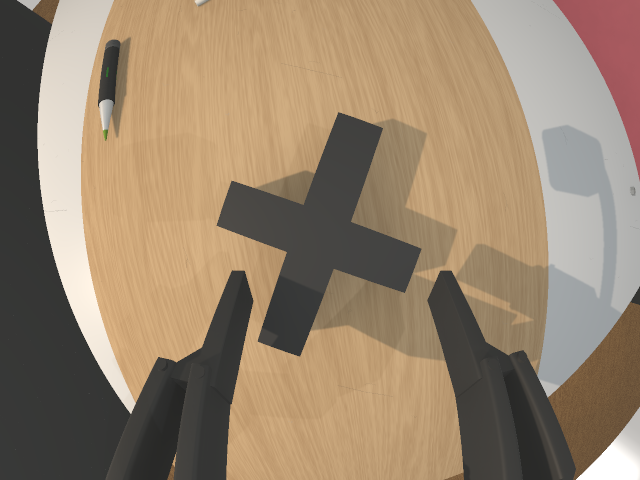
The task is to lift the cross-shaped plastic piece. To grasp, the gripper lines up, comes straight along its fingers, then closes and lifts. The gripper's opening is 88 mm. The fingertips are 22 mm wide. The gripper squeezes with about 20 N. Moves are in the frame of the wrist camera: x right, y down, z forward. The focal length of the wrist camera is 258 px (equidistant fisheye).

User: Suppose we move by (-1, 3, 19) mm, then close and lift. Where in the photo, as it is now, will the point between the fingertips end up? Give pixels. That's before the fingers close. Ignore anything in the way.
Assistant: (338, 288)

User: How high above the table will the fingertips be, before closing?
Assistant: 12 mm

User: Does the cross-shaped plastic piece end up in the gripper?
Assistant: Yes

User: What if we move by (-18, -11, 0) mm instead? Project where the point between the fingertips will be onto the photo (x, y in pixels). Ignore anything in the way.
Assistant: (303, 265)

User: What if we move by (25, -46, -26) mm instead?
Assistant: (415, 176)

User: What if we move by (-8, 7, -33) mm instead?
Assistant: (329, 326)

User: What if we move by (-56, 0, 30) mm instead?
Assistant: (244, 278)

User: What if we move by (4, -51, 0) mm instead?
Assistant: (351, 178)

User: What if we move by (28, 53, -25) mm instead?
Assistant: (409, 411)

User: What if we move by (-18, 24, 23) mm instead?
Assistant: (306, 322)
